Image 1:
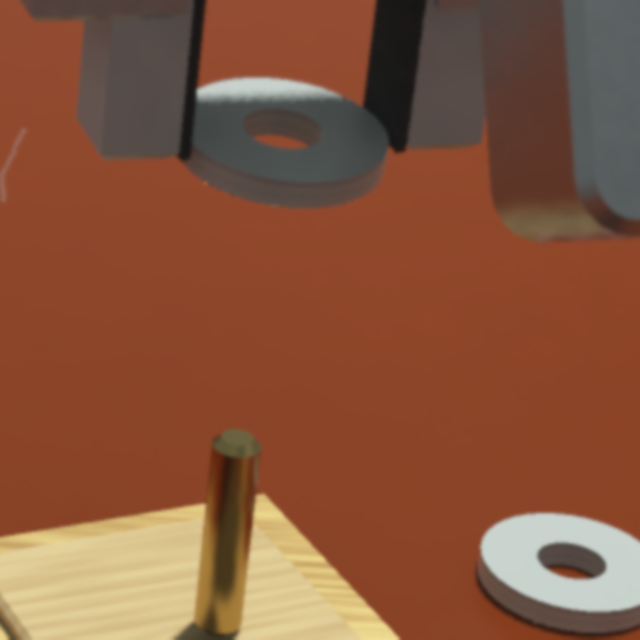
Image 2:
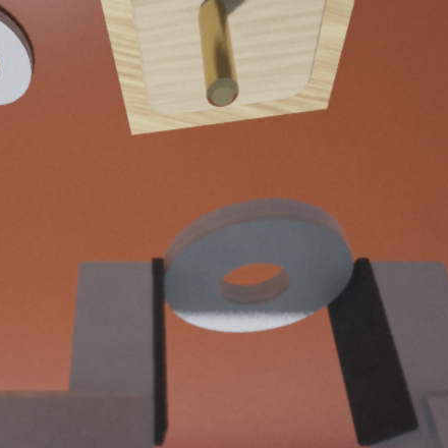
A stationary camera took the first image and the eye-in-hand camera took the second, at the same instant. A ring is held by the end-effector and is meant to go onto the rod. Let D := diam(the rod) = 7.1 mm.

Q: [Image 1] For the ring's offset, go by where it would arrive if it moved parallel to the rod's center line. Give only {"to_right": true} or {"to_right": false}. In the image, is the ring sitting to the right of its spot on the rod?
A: {"to_right": true}
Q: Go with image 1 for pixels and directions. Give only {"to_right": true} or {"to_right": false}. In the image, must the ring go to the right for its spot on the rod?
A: {"to_right": false}
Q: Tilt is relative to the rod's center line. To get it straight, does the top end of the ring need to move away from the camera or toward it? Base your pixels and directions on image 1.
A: Away
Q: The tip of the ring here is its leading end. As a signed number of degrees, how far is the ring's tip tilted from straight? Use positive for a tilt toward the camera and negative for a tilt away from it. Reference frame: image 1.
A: -6.2°
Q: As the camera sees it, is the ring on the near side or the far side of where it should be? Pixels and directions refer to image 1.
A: the near side
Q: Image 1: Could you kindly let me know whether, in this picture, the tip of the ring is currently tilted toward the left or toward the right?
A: The tip is tilted toward the left.
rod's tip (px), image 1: (237, 437)
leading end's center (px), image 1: (278, 155)
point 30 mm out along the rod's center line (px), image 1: (258, 246)
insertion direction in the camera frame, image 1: [-0.06, 0.93, 0.37]
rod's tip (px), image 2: (222, 96)
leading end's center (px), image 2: (250, 264)
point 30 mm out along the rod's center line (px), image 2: (237, 205)
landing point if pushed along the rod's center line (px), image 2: (225, 81)
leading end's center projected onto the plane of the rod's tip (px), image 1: (246, 449)
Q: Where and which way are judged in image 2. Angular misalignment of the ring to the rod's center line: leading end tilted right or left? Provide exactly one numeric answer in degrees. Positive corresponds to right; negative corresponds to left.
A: -1.6
